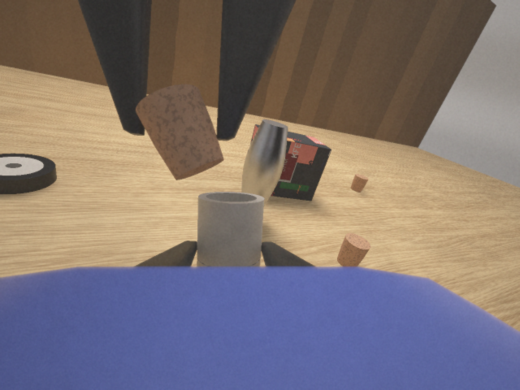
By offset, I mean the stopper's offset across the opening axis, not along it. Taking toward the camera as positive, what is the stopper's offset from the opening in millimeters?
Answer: 15 mm

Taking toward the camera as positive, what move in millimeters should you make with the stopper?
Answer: -15 mm

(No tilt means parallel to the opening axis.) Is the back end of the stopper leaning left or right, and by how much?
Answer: Left, 26.3°

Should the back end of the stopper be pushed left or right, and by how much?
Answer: Right, 26.3°

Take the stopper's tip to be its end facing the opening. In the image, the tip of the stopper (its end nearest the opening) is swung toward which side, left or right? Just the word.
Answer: right

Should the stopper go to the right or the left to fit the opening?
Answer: It should go to the right.

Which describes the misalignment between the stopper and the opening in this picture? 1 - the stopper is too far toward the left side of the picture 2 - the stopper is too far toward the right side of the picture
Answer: 1

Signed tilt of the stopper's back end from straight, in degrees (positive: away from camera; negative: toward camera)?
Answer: +10.1°

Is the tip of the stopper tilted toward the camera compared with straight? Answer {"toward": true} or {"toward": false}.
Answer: {"toward": true}

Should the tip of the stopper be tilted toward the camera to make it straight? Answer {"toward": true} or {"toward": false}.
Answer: {"toward": false}
